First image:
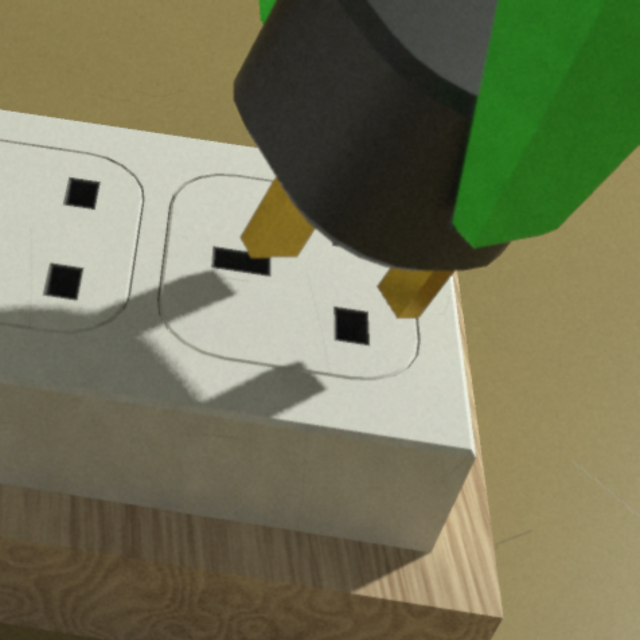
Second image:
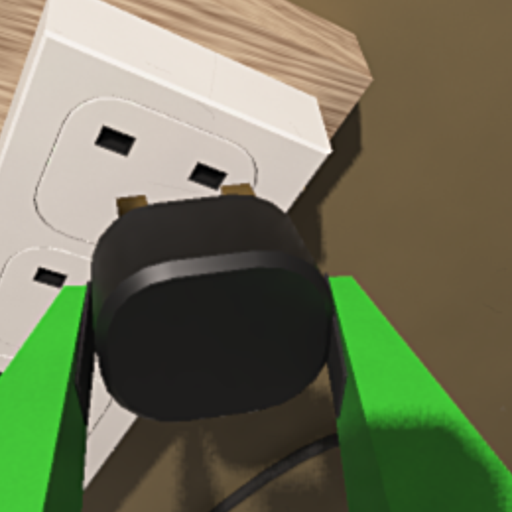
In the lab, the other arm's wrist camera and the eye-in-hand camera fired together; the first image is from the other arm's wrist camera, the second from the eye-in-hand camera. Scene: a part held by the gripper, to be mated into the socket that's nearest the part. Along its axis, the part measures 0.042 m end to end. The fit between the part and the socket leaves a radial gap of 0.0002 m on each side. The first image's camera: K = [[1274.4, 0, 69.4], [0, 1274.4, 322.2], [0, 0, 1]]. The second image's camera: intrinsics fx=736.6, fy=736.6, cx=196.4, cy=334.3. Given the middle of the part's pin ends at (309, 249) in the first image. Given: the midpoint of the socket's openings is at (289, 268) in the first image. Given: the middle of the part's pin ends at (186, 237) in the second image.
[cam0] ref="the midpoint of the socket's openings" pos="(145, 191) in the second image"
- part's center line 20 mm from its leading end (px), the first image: (377, 144)
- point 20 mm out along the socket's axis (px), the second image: (145, 251)
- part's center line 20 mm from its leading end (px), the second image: (200, 284)
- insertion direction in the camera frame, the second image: [-0.05, -0.75, 0.66]
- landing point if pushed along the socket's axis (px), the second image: (184, 203)
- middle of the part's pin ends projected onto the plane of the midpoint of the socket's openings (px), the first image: (292, 309)
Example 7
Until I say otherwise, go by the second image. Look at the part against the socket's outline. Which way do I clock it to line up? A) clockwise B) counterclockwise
A
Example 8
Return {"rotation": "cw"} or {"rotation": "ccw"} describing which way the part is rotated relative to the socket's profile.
{"rotation": "ccw"}
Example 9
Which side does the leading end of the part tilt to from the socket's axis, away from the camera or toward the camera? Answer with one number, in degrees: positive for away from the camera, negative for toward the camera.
13
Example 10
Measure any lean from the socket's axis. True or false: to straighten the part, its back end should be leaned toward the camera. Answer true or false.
false
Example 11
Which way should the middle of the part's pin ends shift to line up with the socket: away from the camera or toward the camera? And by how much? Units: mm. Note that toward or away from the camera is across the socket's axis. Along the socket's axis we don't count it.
3.7 mm toward
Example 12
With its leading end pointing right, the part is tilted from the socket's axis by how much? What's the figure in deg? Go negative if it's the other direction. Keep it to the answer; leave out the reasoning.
-6
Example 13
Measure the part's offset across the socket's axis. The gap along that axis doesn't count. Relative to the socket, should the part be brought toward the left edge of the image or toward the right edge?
It should be brought toward the left edge.
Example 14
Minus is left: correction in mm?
-8.7 mm
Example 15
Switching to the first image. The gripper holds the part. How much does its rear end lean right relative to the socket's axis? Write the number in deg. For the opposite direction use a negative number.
14
